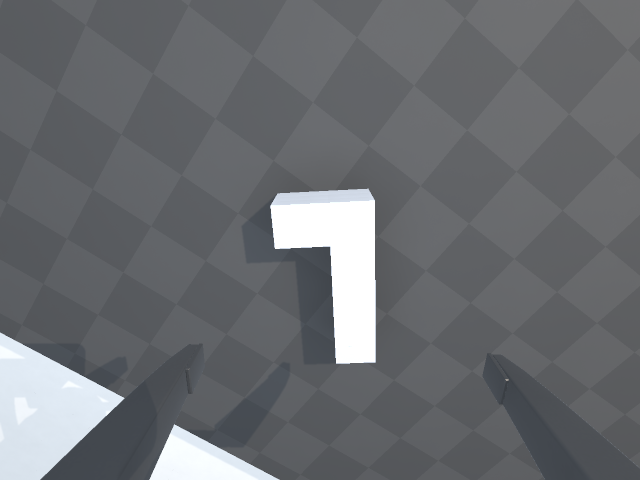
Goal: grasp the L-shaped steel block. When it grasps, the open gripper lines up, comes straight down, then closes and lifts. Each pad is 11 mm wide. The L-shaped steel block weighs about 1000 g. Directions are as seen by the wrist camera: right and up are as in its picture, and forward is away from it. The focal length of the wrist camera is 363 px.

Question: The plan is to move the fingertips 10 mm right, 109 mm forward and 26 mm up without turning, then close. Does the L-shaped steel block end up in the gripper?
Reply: Yes.
